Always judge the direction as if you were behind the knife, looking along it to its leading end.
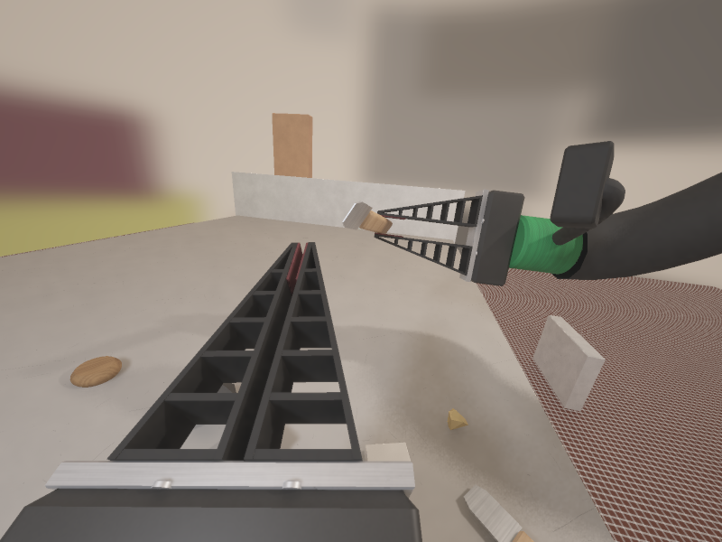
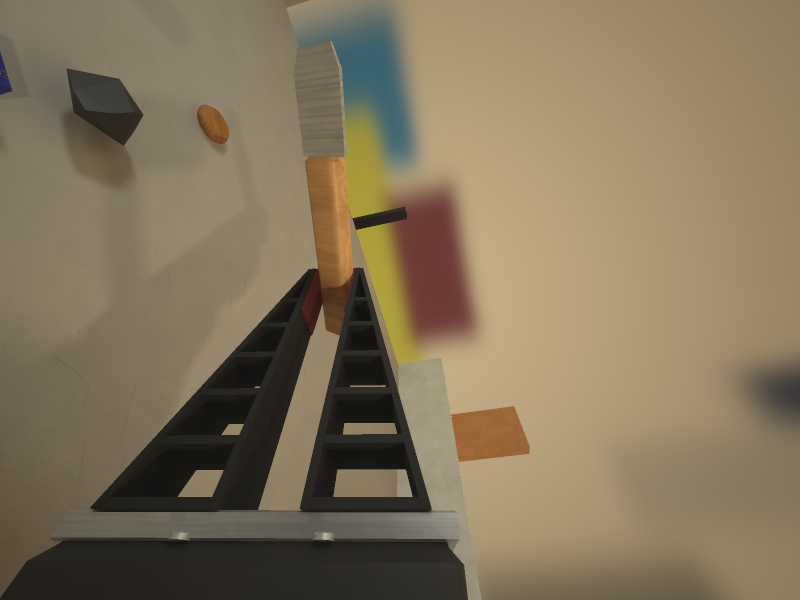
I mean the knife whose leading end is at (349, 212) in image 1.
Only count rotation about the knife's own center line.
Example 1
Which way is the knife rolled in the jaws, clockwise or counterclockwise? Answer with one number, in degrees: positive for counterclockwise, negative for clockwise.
29
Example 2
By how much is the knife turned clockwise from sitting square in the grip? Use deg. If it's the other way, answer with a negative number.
-29
